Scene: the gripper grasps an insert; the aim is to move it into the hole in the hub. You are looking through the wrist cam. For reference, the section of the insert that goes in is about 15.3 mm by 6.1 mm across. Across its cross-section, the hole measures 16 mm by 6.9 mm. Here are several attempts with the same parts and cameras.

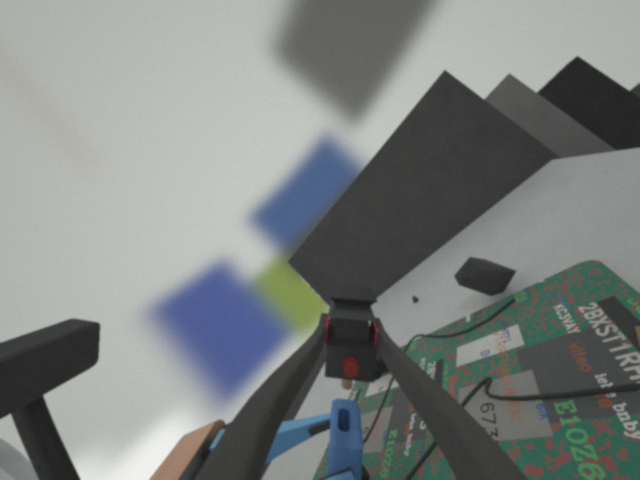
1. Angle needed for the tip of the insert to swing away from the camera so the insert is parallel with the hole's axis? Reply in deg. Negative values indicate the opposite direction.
0
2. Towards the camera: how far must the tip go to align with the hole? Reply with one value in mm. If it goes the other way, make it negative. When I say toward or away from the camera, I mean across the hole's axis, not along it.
0

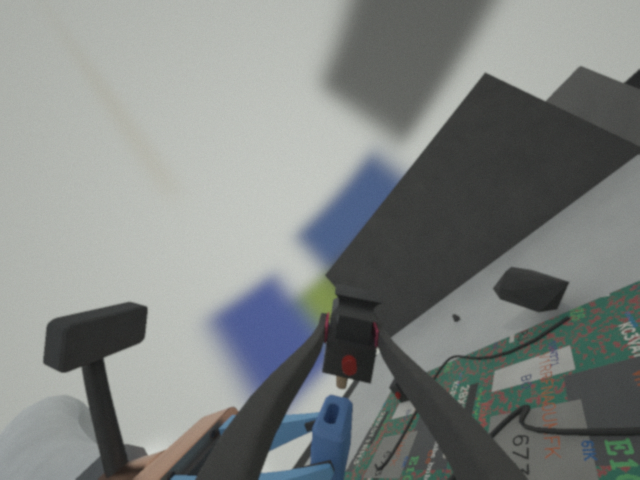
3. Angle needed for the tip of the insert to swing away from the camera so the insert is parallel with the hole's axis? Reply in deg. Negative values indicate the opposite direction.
-2
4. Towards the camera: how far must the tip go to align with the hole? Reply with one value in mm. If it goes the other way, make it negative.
0

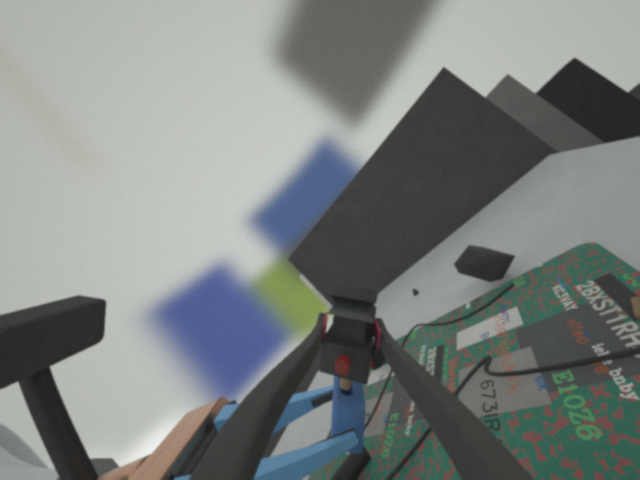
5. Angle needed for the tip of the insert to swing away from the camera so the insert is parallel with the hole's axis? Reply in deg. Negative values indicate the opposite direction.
0
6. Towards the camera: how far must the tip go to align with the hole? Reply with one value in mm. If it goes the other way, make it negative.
-4

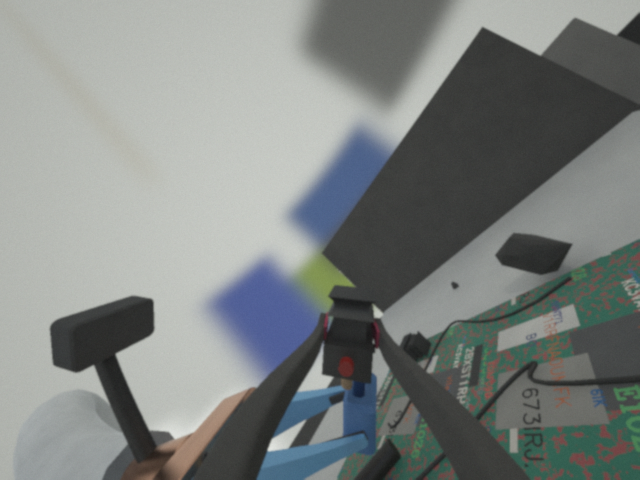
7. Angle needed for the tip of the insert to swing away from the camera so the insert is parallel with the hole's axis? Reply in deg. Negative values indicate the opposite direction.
+2
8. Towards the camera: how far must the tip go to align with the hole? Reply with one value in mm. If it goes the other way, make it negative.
-3

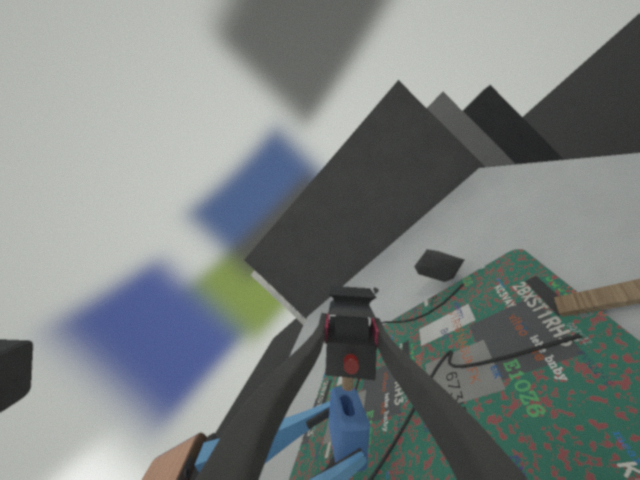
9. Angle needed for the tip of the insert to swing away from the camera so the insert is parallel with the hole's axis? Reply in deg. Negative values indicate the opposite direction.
+4
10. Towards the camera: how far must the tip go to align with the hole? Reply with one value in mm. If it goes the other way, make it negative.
-7

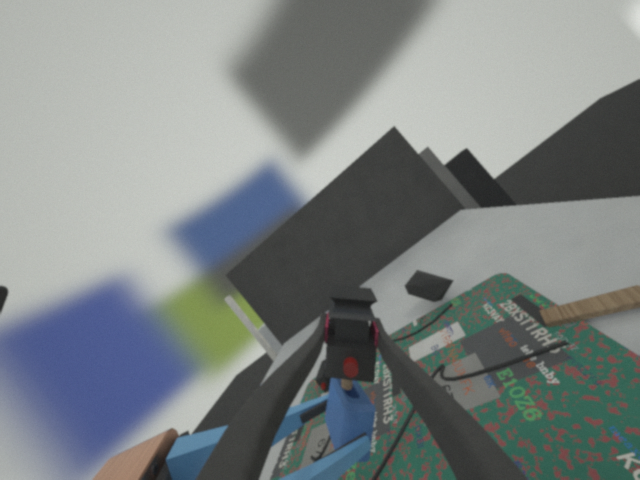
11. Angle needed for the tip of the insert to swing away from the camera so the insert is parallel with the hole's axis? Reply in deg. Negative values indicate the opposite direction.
-10
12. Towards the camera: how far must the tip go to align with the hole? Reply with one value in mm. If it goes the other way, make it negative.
+1

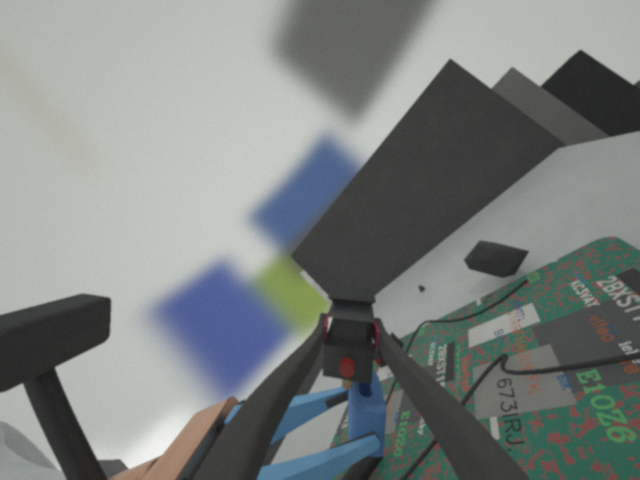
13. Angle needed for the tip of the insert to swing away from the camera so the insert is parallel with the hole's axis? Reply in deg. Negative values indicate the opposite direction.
-1
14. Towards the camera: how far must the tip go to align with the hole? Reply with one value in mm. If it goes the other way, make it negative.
0

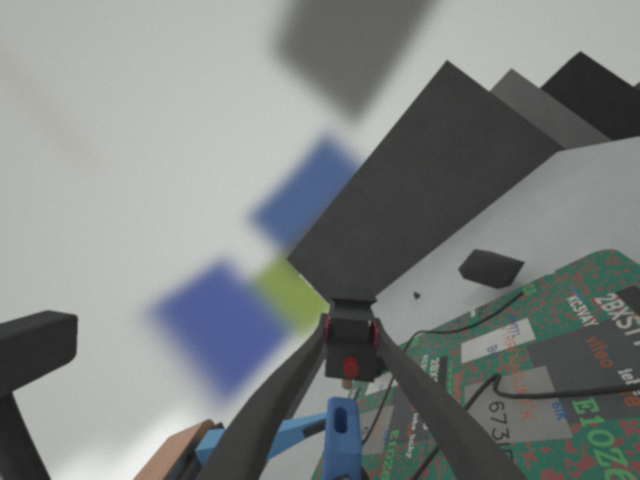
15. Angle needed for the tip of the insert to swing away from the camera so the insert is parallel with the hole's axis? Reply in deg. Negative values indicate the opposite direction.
0
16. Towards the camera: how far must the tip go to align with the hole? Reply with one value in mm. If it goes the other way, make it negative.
+13
